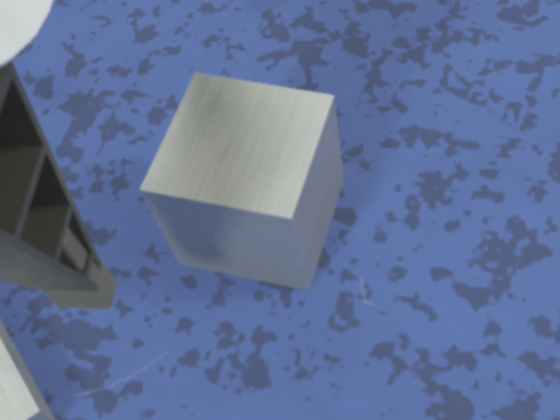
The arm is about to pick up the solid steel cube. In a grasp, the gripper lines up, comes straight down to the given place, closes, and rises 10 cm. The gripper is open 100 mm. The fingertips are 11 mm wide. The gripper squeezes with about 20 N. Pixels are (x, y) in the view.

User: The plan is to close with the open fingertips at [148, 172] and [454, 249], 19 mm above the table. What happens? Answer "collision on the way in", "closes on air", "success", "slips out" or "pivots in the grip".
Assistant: success
